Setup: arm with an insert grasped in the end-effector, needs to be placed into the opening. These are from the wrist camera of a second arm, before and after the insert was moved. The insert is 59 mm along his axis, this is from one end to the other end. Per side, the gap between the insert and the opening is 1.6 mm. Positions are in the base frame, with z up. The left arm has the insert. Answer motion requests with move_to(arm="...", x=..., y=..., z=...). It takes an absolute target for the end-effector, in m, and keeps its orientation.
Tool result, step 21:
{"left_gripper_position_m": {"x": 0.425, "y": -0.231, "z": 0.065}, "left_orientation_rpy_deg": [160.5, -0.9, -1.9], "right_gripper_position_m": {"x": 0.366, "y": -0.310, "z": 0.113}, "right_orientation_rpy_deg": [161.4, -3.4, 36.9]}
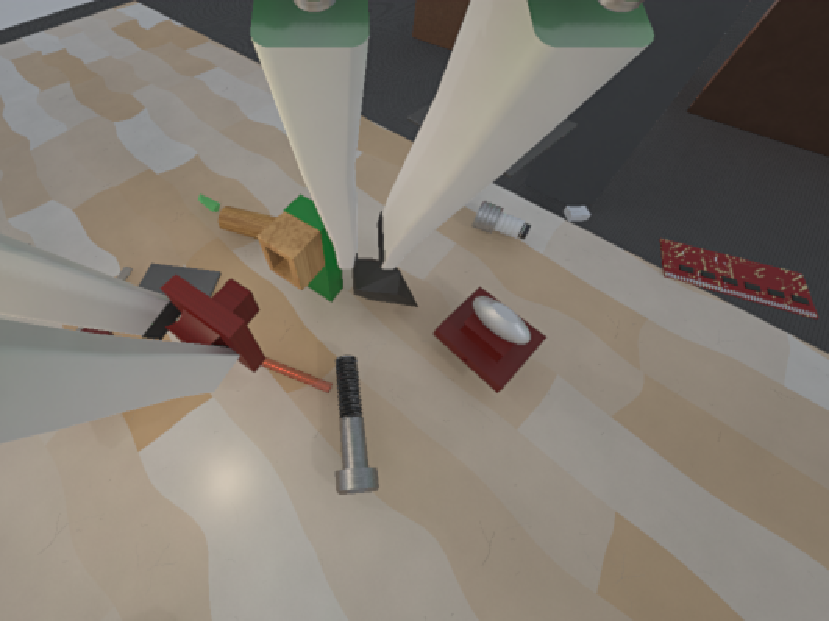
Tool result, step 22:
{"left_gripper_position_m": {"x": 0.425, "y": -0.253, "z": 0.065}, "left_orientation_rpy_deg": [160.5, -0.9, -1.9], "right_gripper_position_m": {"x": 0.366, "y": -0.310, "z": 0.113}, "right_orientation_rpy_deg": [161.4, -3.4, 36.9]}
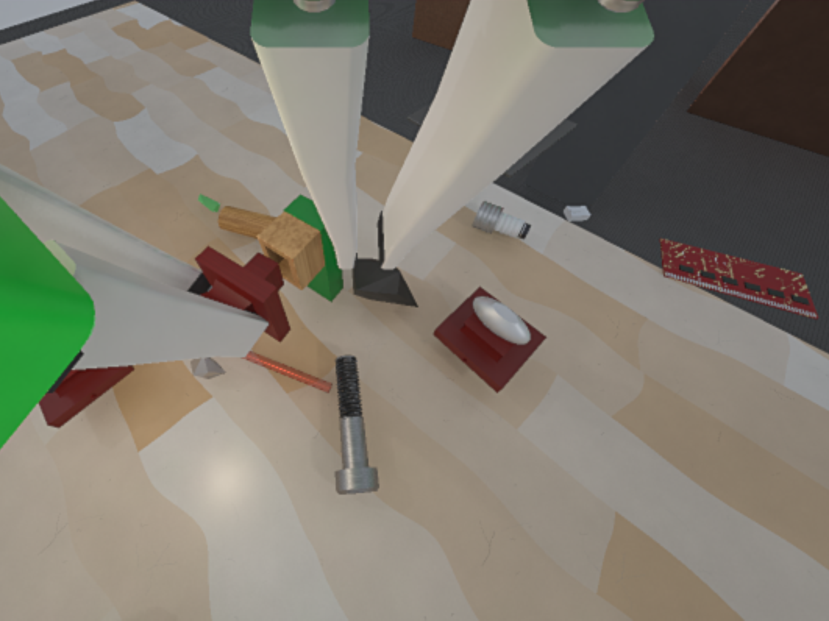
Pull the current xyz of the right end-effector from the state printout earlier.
{"x": 0.366, "y": -0.310, "z": 0.113}
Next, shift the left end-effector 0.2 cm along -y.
move_to(arm="left", x=0.425, y=-0.255, z=0.065)
